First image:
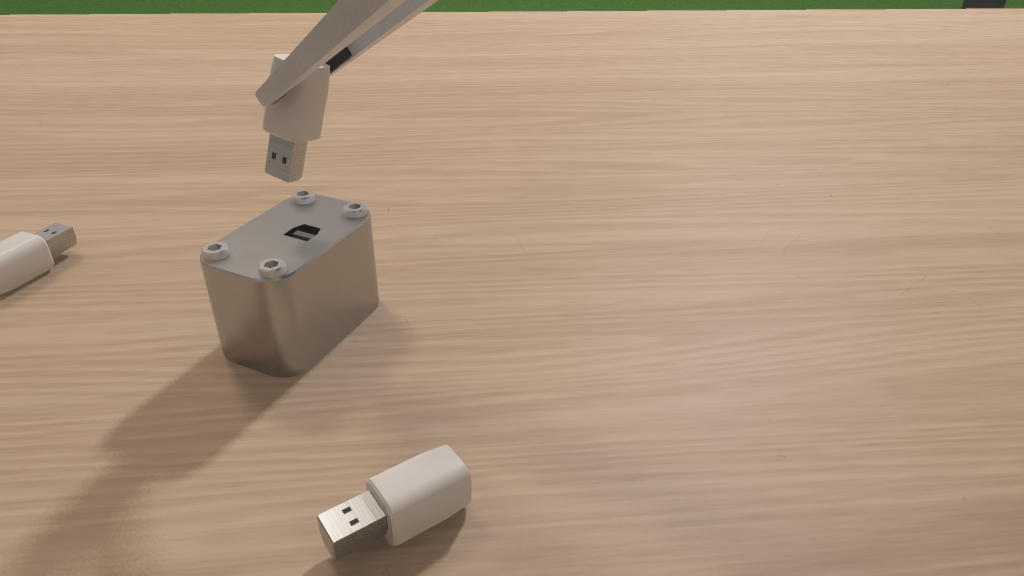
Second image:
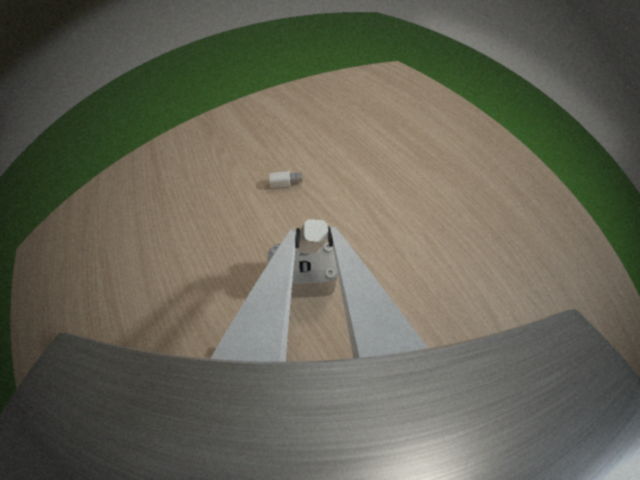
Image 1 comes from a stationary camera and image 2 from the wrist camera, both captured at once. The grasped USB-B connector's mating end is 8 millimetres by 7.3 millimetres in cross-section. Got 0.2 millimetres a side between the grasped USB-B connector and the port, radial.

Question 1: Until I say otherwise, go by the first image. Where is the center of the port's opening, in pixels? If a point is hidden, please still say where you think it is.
x=303, y=232
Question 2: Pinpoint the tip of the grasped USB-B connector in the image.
x=285, y=175
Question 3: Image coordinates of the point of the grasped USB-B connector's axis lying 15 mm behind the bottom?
x=293, y=123
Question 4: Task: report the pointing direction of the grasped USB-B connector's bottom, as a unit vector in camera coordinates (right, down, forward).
[-0.27, 0.88, 0.40]
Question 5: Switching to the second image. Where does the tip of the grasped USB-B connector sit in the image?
x=304, y=249
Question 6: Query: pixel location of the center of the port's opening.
x=305, y=266
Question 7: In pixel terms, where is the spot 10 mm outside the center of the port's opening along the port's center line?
x=304, y=259
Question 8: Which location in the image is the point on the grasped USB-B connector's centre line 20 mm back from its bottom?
x=311, y=238
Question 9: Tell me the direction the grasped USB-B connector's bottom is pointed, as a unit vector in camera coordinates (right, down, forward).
[-0.25, 0.33, 0.91]
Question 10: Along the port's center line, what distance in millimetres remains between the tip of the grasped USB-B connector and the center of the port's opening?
16.1 mm
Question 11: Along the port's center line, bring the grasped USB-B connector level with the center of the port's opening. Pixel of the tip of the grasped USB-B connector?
x=306, y=260
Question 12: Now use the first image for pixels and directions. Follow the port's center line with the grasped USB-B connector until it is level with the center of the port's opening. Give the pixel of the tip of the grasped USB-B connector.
x=293, y=227
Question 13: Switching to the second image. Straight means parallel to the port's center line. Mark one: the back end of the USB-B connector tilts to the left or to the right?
right
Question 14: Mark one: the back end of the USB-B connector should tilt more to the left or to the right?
left
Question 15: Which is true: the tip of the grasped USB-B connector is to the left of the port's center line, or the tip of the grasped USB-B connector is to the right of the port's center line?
right
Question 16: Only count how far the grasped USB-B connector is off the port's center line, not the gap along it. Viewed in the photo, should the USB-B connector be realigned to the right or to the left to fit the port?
Left
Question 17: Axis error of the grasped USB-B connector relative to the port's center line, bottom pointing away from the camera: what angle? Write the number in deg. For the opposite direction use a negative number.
11
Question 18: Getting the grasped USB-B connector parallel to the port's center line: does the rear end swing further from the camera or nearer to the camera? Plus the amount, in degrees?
11 degrees further
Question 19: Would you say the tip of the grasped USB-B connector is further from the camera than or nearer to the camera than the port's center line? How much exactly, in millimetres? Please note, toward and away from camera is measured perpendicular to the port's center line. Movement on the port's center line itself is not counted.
4.1 mm further
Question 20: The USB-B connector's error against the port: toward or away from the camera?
Away
